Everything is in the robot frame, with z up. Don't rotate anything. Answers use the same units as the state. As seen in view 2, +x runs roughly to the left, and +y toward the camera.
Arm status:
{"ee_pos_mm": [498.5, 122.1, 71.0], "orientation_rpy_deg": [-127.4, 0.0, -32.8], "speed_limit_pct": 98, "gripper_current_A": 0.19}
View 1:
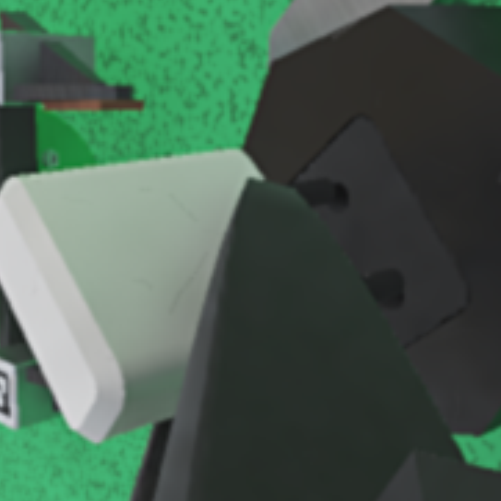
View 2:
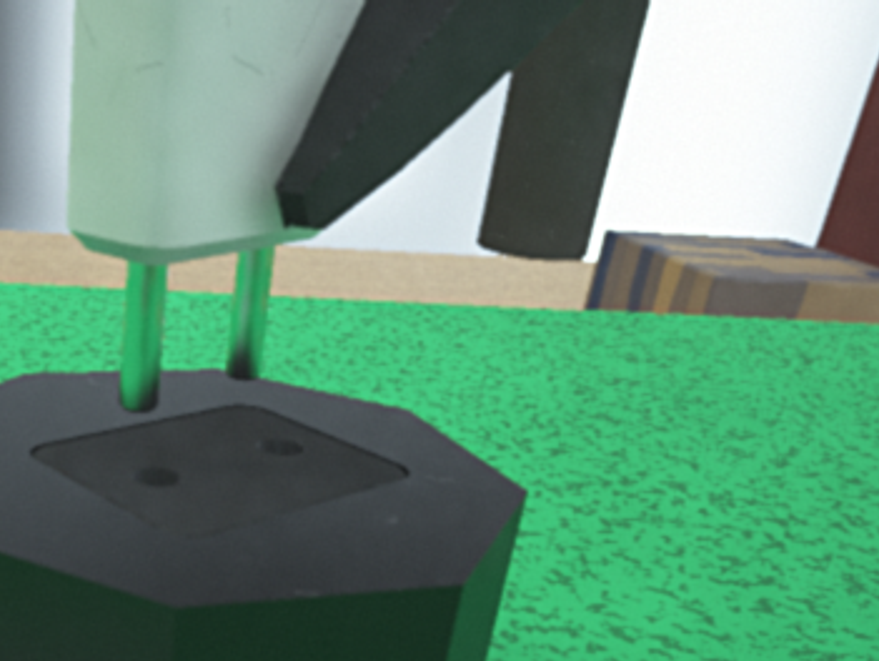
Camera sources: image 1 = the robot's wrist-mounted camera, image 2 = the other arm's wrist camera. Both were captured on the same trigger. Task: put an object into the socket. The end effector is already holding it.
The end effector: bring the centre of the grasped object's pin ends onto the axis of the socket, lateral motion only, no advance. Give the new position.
[495.1, 127.3, 71.0]
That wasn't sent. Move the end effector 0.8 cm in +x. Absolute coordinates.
[506.5, 122.1, 71.0]
